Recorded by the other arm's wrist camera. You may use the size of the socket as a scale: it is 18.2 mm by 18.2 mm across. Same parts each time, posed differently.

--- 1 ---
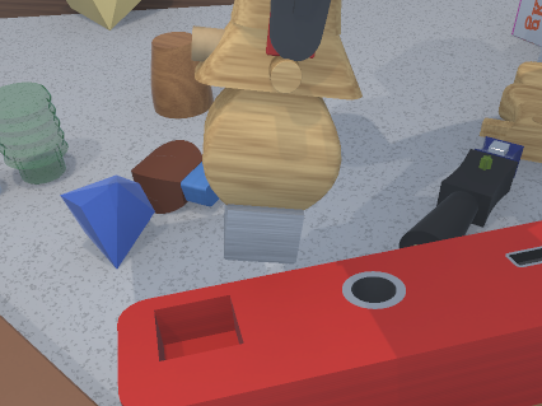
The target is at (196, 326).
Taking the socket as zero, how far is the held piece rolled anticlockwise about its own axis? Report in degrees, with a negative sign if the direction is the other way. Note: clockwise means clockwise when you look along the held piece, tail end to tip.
-9.0

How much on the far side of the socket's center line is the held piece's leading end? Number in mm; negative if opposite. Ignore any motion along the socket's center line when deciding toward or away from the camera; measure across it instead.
26.0

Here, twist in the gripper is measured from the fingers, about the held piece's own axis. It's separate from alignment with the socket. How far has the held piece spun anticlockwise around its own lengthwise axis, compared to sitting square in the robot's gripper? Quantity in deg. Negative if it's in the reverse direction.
-9.0

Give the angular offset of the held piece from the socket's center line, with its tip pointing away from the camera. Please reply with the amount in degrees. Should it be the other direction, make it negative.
2.1

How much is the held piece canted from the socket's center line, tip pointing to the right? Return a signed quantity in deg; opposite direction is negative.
-11.4

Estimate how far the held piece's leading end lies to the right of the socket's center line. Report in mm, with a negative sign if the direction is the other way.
17.6
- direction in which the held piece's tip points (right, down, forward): [-0.12, 0.78, 0.62]

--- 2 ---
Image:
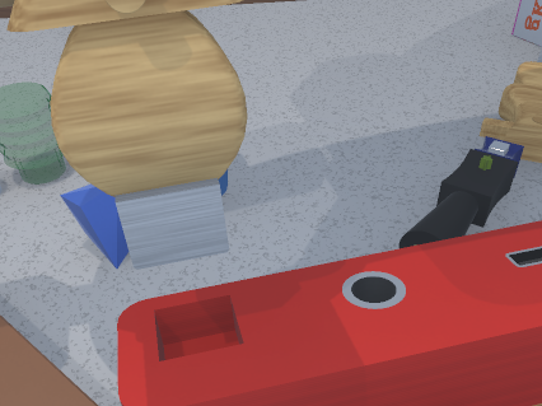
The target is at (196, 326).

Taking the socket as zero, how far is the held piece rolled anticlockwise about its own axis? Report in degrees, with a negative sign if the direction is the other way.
0.0

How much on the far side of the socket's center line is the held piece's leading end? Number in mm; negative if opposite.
0.0

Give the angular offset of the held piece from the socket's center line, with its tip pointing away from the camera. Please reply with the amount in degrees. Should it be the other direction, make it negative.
0.0

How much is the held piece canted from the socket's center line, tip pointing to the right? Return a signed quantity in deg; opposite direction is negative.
0.0

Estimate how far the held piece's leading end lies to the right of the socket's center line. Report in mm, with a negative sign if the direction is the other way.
0.0
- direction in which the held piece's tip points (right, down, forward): [0.08, 0.79, 0.61]

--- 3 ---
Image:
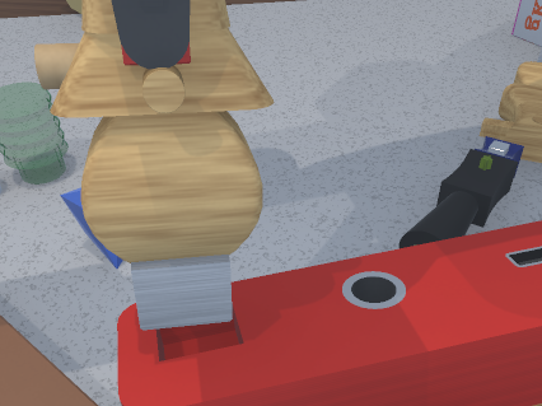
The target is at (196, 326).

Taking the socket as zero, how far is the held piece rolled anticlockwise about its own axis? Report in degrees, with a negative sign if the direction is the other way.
-2.5

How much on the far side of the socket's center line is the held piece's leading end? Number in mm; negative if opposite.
-2.9

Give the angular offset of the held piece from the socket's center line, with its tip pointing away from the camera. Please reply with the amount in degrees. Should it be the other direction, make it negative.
-0.8

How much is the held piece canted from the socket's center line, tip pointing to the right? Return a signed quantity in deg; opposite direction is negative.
-5.5

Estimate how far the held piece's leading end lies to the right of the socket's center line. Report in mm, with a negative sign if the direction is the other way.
-1.4
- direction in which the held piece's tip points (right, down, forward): [-0.01, 0.81, 0.59]

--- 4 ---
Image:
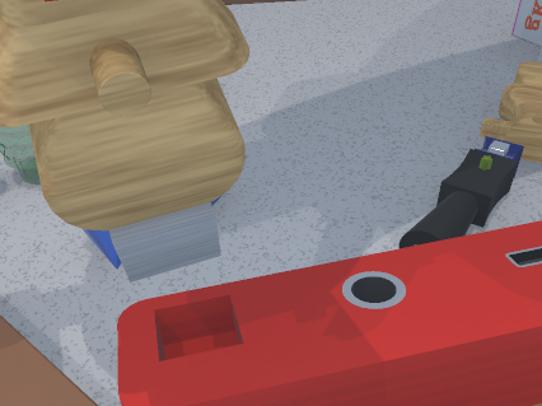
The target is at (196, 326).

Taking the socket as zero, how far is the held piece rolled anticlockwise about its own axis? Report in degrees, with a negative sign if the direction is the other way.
5.3

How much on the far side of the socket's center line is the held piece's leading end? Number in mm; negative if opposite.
1.2

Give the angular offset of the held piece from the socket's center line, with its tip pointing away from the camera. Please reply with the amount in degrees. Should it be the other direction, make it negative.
25.5

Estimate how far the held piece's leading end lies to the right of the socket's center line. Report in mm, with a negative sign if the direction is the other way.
-2.3
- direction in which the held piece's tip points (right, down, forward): [0.00, 0.45, 0.89]

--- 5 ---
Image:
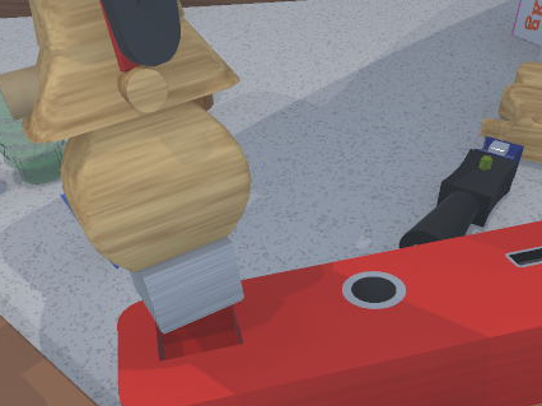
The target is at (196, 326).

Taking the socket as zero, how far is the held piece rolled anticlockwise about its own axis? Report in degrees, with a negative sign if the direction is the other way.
15.2

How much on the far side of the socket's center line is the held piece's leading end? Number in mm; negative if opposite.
-1.6

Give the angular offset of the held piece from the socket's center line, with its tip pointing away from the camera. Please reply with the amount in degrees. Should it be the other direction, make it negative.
0.4

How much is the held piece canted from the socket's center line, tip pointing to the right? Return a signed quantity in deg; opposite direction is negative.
3.2

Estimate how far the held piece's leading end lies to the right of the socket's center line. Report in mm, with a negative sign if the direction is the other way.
-0.3
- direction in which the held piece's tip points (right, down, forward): [0.14, 0.77, 0.62]

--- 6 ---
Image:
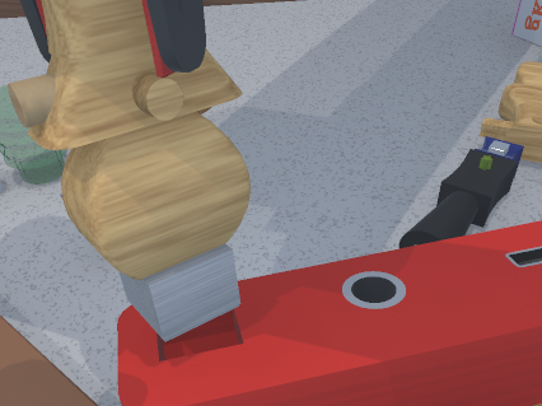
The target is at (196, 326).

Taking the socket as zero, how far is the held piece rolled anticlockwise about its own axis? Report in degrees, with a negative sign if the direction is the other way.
22.4

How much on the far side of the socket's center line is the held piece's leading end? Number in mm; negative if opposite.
-1.5

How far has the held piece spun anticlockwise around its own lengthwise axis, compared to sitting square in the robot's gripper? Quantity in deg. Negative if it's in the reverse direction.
-30.8

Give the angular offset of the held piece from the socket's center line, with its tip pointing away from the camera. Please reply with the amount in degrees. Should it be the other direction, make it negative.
-0.7

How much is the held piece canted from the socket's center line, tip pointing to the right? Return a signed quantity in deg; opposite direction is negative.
0.2

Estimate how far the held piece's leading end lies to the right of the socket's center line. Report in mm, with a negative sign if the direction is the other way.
-1.8
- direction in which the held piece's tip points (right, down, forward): [0.09, 0.79, 0.60]

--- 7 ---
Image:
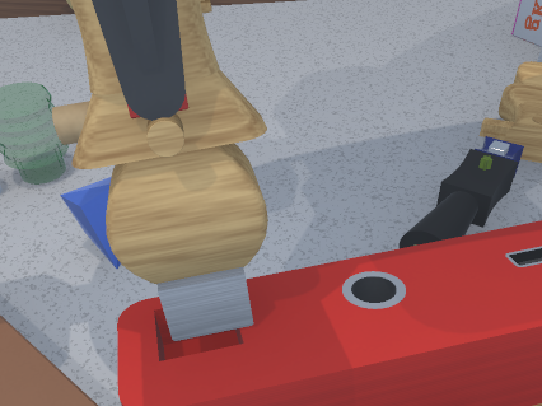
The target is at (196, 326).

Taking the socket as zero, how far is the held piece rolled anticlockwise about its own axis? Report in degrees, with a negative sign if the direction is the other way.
-3.0

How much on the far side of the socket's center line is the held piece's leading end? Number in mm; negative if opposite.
4.3

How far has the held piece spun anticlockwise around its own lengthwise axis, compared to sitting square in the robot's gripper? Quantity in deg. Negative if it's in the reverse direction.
-2.0

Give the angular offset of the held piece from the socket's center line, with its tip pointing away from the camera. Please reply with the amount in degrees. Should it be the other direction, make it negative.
0.0

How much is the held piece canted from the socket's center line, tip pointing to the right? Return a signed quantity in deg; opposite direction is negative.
2.1

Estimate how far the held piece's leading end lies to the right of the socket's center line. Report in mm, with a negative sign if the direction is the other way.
3.7
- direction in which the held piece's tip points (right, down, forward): [0.12, 0.78, 0.62]

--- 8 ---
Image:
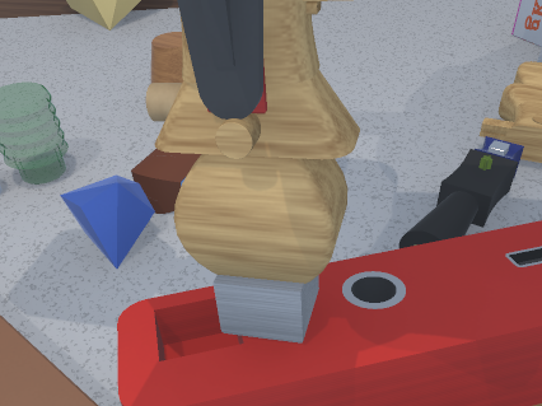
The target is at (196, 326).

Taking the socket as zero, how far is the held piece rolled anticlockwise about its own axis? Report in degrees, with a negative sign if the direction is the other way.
-27.6

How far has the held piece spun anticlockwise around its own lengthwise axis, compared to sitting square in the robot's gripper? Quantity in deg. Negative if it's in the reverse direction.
0.0

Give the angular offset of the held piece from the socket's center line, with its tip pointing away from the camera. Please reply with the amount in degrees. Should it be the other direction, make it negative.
1.9

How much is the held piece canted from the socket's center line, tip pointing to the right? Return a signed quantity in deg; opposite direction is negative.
-0.3

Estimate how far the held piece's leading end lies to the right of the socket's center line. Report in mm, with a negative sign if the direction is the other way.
17.1
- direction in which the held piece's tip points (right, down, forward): [0.07, 0.77, 0.64]
